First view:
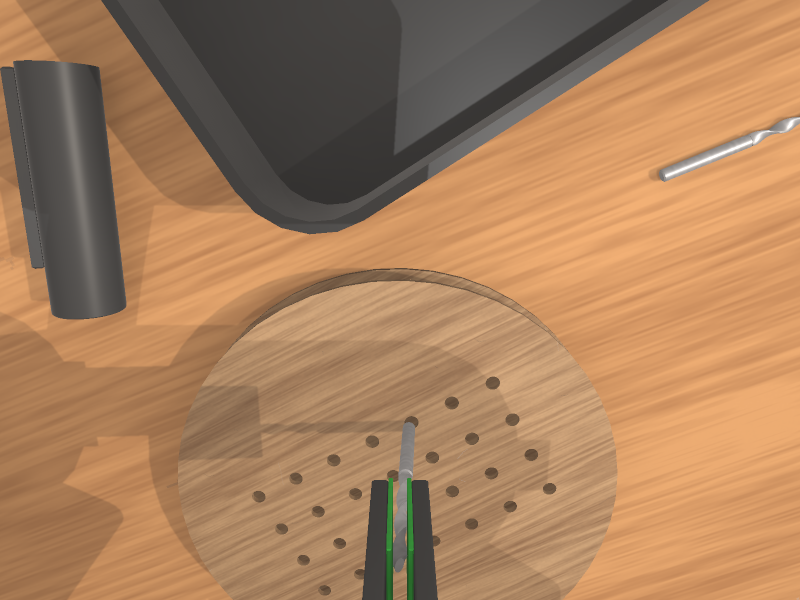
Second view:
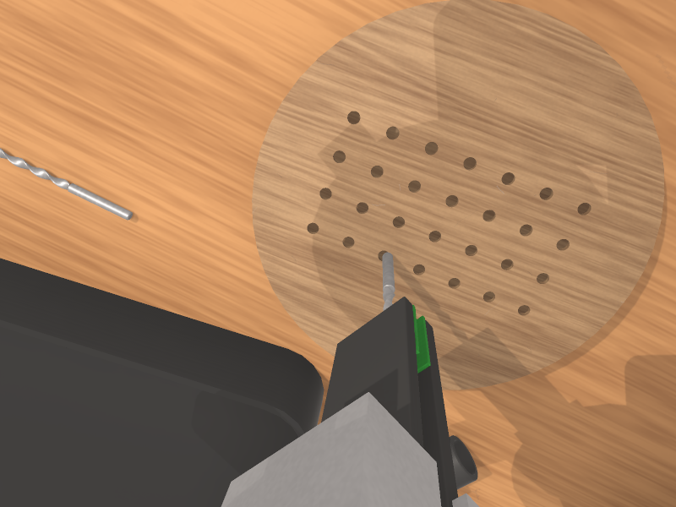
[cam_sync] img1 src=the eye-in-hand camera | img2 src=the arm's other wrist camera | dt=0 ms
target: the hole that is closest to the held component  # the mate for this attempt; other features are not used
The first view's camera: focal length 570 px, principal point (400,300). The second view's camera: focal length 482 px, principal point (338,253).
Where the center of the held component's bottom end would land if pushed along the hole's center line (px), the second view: (387,255)
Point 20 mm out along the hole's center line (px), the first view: (413,465)
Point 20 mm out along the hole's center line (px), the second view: (382,283)
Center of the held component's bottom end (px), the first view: (409,427)

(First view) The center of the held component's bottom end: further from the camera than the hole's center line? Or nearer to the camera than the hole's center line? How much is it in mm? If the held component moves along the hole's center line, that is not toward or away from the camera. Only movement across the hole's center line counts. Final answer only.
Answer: Further, 0.9 mm
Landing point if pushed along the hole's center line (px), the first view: (408,425)
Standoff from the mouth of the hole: 0.7 mm

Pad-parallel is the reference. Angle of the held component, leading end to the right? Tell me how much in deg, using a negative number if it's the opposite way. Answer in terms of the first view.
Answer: +3
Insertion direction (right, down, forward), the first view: [0.00, -0.28, 0.96]

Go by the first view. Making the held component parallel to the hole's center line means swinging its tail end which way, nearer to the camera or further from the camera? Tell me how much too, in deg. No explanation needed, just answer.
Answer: 0 degrees

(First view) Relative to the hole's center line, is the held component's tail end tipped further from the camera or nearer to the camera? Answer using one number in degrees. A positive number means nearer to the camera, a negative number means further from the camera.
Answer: 0
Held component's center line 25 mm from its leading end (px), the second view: (389,295)
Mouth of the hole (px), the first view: (411,422)
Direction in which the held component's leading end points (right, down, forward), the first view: [0.05, -0.27, 0.96]
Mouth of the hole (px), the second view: (383,256)
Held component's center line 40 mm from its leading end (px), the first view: (401,530)
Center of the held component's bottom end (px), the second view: (387,256)

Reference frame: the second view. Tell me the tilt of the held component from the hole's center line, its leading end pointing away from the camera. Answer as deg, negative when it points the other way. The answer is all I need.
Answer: -2

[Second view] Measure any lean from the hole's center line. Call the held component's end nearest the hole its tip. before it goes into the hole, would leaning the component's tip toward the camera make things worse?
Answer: yes
